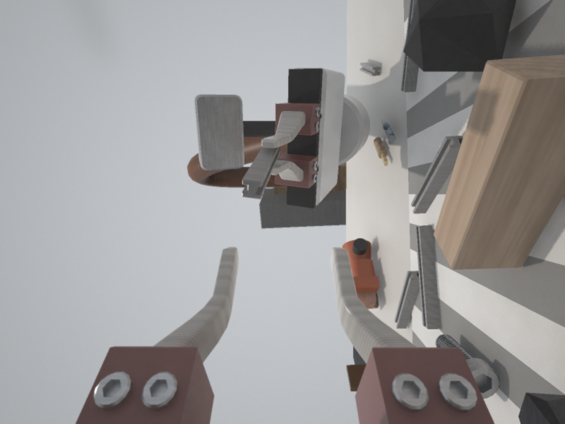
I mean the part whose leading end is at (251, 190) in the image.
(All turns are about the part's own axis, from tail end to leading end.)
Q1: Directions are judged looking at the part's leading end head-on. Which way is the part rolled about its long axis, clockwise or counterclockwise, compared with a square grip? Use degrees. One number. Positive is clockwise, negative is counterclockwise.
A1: +5

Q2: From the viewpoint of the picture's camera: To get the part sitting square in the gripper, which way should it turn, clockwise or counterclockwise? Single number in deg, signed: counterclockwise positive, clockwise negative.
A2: +5
